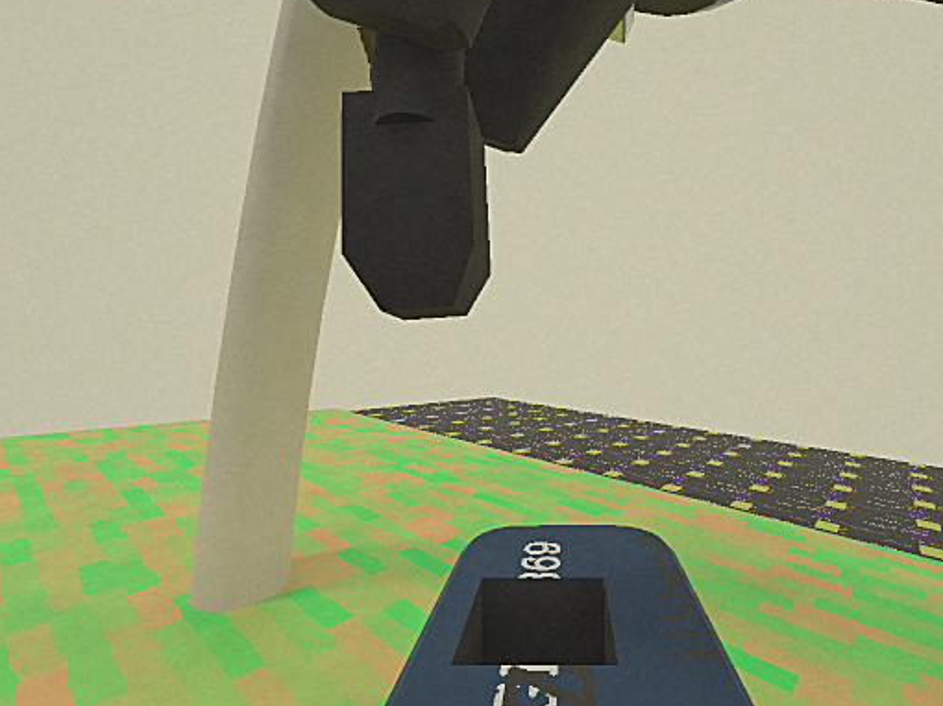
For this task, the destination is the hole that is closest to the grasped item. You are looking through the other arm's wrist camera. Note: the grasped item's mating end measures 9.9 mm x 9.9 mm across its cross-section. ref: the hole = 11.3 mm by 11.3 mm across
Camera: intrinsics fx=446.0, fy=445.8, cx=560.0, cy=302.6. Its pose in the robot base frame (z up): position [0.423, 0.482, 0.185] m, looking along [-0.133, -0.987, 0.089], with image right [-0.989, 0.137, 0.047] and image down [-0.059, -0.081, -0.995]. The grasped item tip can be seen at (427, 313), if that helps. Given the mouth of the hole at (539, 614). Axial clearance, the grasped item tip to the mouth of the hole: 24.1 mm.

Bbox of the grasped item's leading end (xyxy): [380, 306, 466, 320]
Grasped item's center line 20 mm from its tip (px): (421, 98)
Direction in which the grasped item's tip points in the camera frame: [0.07, 0.98, -0.16]
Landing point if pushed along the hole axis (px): (421, 616)
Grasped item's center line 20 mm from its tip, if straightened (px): (431, 87)
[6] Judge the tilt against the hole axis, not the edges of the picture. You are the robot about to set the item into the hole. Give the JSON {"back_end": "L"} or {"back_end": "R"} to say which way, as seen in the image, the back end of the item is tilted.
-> {"back_end": "L"}
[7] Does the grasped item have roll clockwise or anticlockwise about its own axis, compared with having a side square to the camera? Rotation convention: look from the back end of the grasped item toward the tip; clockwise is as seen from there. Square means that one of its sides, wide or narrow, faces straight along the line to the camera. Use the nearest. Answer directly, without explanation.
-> Clockwise
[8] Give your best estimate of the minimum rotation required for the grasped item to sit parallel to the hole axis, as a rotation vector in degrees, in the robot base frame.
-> [-5, -3, 0]
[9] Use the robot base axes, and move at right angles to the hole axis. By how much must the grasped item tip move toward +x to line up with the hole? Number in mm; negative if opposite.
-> -9.3
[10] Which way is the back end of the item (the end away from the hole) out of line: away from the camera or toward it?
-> Away from the camera
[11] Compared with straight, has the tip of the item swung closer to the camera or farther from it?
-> closer
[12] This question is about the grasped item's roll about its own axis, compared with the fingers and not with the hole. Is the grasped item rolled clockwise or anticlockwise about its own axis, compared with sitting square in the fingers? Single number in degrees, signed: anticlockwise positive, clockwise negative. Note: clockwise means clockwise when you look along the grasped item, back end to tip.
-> 9.0
